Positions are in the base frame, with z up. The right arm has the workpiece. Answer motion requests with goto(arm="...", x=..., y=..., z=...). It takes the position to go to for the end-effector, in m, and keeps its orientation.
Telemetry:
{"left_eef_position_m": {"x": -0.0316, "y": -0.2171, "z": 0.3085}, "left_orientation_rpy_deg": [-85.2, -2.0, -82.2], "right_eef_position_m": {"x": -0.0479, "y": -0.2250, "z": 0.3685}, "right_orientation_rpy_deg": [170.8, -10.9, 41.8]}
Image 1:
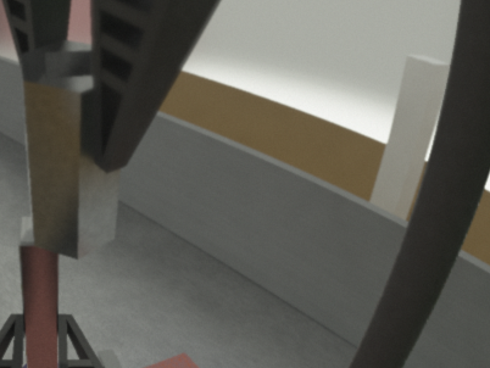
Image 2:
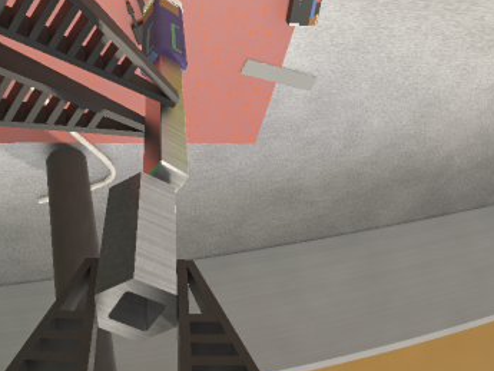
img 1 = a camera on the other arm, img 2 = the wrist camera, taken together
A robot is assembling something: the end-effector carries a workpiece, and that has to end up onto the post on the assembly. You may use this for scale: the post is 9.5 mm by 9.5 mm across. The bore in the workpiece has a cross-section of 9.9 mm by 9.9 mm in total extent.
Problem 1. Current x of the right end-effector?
-0.0479

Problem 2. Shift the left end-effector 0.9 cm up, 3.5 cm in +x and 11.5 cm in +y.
goto(arm="left", x=0.0034, y=-0.1021, z=0.3175)

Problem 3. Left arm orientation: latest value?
[-85.2, -2.0, -82.2]
